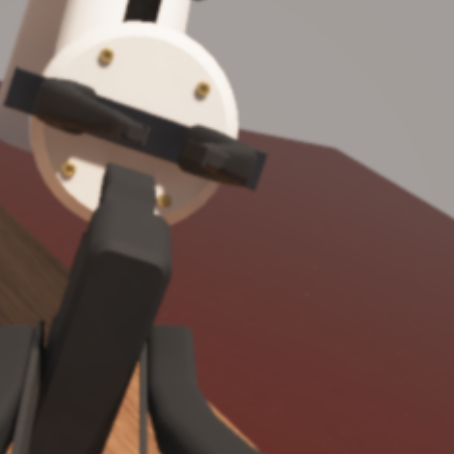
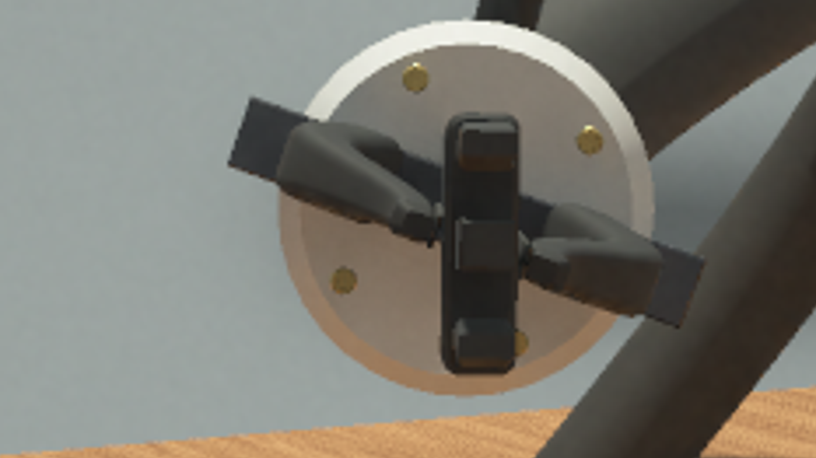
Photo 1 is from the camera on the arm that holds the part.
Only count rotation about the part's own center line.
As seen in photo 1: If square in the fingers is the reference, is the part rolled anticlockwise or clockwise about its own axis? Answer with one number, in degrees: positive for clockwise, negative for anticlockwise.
19

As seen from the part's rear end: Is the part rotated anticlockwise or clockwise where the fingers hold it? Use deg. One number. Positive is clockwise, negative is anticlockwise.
19

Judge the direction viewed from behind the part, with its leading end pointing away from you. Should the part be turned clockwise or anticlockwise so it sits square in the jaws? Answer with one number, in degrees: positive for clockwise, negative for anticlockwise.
-19

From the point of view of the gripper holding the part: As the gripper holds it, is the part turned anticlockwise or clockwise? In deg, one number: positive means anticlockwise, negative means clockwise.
-19
